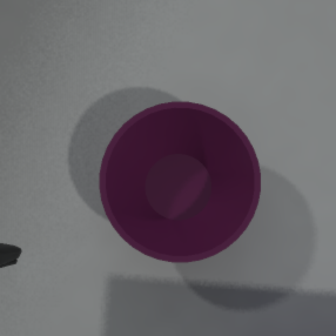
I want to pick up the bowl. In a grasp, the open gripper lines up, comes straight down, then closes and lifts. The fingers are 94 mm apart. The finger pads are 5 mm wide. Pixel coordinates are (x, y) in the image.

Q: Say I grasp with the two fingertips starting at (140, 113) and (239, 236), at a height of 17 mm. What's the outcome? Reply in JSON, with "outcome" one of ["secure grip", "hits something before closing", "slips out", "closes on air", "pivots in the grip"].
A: {"outcome": "secure grip"}
